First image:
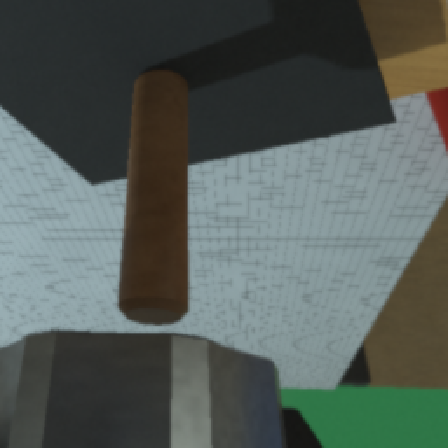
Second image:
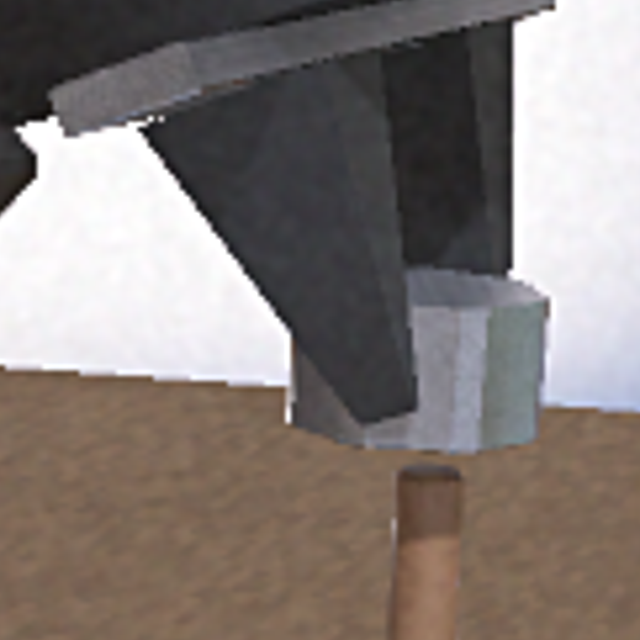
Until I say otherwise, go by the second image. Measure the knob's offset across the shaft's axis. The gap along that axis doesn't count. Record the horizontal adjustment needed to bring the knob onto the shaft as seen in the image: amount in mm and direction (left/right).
2.3 mm right

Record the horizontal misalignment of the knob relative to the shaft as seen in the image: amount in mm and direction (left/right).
2.3 mm left

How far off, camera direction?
1.4 mm too close to the camera.

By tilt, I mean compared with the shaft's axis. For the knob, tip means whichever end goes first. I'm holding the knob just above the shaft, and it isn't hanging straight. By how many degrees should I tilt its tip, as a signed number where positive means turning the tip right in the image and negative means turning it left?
1.8°
